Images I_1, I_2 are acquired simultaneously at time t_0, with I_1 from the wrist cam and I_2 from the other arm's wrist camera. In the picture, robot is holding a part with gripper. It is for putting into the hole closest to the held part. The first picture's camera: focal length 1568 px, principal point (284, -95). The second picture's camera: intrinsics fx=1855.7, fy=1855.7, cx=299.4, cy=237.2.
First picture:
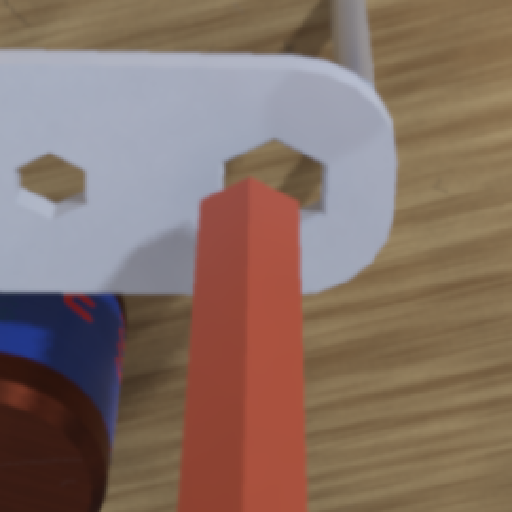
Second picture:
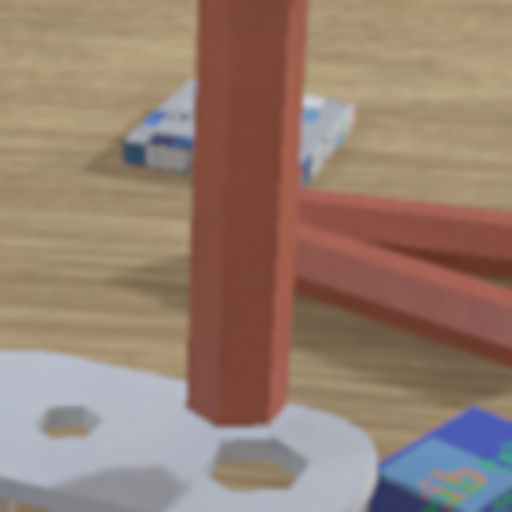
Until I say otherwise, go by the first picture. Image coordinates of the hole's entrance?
(272, 190)

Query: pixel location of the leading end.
(248, 224)

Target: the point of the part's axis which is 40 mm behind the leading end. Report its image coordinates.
(243, 458)

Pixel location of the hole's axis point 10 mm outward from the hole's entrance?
(273, 238)

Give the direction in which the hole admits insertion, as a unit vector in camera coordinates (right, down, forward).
[-0.01, -0.43, 0.90]

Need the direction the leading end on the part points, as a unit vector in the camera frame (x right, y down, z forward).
[-0.01, -0.40, 0.92]

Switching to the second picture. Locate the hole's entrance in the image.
(253, 464)

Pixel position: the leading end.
(236, 406)

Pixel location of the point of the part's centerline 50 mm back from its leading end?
(251, 53)

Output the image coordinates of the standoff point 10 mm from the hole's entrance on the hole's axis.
(255, 400)

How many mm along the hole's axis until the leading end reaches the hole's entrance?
8 mm

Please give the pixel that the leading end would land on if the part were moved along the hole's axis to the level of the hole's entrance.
(234, 457)

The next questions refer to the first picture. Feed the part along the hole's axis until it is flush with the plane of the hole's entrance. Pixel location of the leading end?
(249, 186)

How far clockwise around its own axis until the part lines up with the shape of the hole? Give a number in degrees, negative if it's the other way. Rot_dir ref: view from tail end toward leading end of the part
0

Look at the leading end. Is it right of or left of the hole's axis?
Left

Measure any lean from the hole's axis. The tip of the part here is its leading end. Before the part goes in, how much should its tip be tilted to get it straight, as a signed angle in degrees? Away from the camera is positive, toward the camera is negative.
-2°

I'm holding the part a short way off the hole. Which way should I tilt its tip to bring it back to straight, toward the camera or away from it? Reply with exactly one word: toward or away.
toward

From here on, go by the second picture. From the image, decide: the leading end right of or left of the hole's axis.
Left

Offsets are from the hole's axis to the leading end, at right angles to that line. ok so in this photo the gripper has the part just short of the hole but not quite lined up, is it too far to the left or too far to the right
too far to the left
